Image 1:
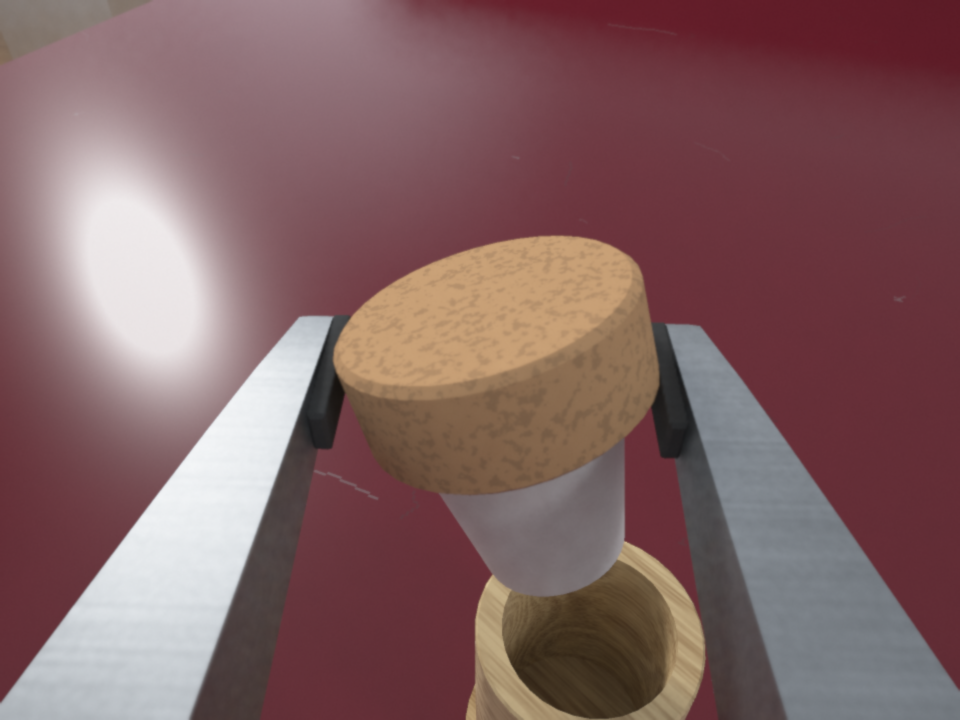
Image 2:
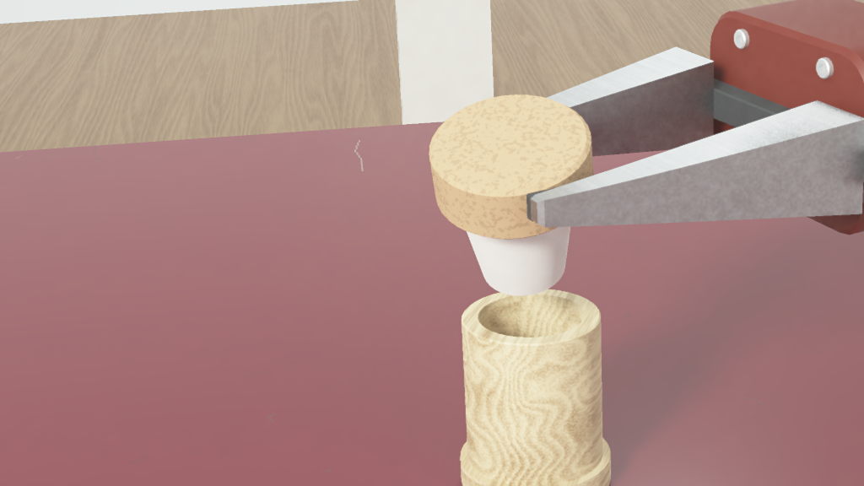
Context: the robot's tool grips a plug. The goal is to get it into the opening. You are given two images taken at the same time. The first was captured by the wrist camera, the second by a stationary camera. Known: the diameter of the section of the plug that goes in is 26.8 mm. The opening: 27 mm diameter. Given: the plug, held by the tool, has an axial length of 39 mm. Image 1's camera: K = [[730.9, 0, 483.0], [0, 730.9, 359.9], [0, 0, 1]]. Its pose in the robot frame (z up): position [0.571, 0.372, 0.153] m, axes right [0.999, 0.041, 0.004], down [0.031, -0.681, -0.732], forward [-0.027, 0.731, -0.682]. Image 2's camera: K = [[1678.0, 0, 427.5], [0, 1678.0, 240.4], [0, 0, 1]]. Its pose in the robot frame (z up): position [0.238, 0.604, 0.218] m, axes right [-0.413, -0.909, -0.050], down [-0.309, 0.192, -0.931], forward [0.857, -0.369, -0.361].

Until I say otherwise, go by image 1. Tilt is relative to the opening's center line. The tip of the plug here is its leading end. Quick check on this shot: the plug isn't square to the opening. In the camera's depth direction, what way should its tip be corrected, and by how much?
Away from the camera, 9°

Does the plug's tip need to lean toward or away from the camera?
It needs to lean away from the camera.

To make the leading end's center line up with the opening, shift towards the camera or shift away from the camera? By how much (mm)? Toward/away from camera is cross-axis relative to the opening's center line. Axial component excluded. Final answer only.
towards, 3.4 mm

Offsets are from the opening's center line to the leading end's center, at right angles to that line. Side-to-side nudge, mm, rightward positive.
7.2 mm

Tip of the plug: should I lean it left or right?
Left.

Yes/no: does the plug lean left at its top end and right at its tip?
yes
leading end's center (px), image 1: (554,540)
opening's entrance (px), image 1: (589,628)
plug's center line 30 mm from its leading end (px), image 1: (501,367)
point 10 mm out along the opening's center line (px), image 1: (596,595)
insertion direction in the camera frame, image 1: [0.00, 0.73, 0.68]
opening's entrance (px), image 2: (530,315)
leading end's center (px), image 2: (524,267)
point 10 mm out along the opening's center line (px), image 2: (529,278)
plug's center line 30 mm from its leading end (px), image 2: (513,172)
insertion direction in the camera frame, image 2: [0.05, 0.93, 0.36]
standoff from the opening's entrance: 16.3 mm
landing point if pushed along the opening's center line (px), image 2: (525,328)
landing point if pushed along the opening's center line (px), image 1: (547,598)
